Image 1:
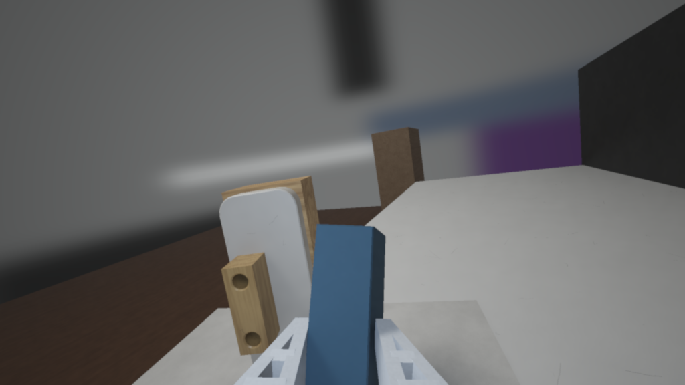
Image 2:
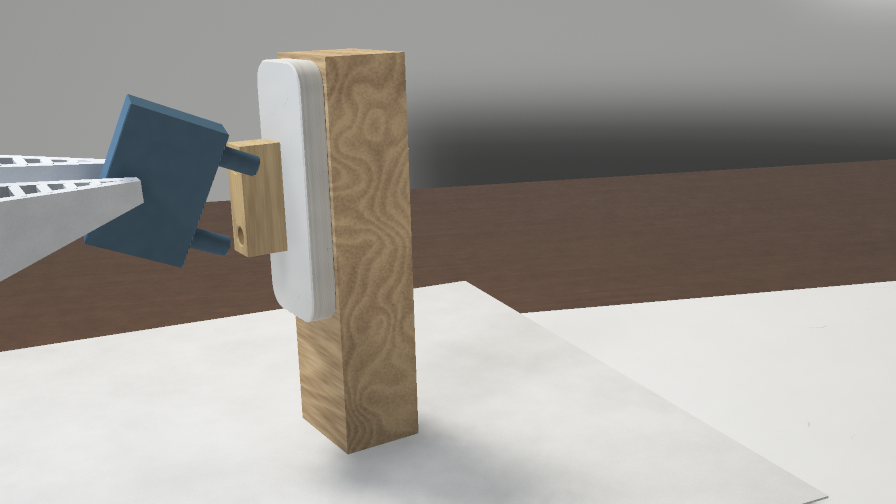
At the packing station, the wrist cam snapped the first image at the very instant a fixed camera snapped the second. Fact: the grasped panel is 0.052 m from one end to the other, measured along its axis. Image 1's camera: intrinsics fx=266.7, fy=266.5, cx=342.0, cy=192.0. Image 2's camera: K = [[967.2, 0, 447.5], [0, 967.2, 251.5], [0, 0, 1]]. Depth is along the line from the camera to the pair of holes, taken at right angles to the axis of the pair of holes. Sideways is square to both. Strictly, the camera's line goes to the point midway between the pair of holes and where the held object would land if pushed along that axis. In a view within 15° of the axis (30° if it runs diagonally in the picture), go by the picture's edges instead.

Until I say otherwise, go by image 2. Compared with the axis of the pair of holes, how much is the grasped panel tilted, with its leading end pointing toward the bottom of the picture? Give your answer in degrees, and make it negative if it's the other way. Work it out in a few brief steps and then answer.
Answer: Leading end at [242, 207]
50 mm back along its center line: [111, 169]
If it were straight, that would be at [109, 226]
The difference has a component of 55.8 px toward the top of the picture
At about 2.78 px/mm, that's 55.8 / 2.78 = 20.1 mm
Its back end leans asin(20.1 / 50) = 24° that way, so its leading end points toward the bottom of the picture
=> 24
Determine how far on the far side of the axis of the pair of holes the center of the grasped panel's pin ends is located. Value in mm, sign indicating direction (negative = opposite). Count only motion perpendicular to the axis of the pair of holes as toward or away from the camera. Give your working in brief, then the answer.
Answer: Image 2: leading end at [242, 207], pair of holes at [236, 200]
Image 1: leading end at [368, 300], pair of holes at [246, 311]
Let g be the gap along the axis, d the offset away from image 2's camera, and s the offset downward in image 2
s ≈ 3.3 mm
In image 2 it looks -1.5 mm out along the axis: 0.94 g + 0.33 d = -1.5
In image 1 it looks 40.7 mm across the axis (right is positive): -0.55 d + 0.83 s = 40.7
Solving: g = 22.6 mm, d = -69.0 mm
=> -69.0
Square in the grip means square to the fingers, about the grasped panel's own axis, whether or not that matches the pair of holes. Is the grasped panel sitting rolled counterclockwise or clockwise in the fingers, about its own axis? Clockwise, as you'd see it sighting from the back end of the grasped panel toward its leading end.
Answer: Clockwise
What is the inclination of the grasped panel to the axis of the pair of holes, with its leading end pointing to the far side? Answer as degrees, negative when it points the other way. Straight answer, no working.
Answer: -3
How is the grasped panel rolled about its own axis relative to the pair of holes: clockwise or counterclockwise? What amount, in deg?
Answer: Clockwise, 10 deg
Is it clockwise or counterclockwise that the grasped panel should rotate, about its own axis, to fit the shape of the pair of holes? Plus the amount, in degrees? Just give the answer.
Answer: Counterclockwise, 10 deg
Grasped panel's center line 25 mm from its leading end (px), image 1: [357, 311]
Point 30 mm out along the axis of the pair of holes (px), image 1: [217, 351]
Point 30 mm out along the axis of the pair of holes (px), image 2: [172, 208]
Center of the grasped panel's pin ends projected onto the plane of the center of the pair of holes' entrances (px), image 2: [296, 199]
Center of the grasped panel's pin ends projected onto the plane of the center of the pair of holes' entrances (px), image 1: [366, 277]
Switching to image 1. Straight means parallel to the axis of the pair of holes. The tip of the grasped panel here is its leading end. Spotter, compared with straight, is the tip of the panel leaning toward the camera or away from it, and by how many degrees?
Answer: Away from the camera, 16°
